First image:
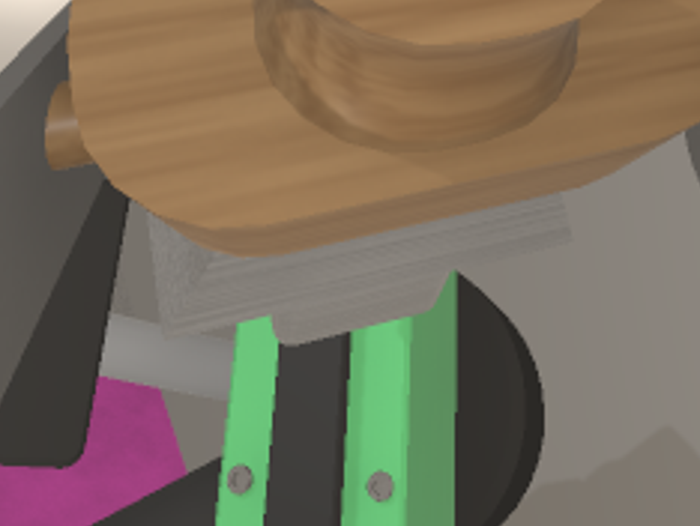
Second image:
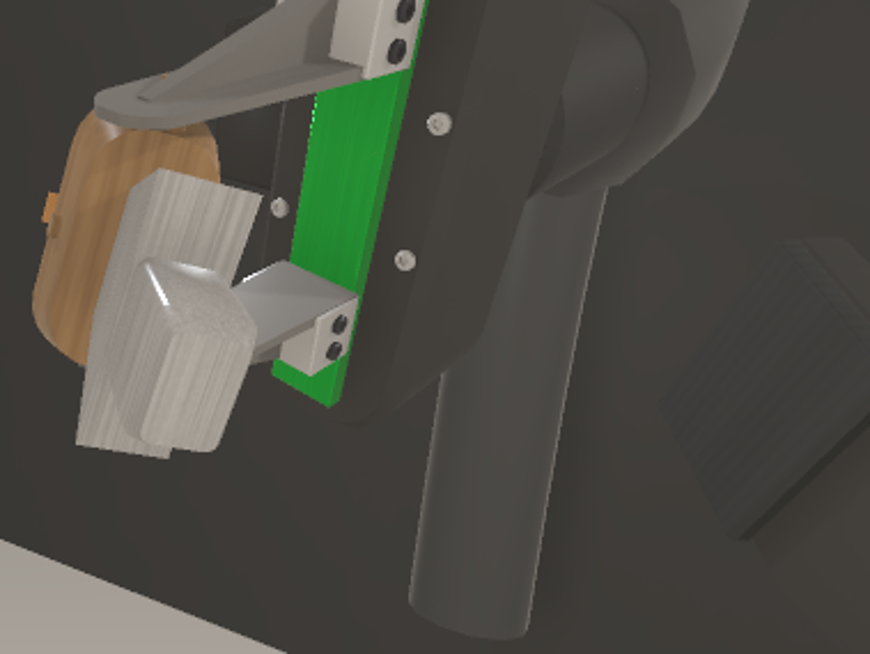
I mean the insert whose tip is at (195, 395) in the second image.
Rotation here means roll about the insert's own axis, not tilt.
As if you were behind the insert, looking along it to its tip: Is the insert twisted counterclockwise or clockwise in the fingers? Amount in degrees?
counterclockwise, 16°
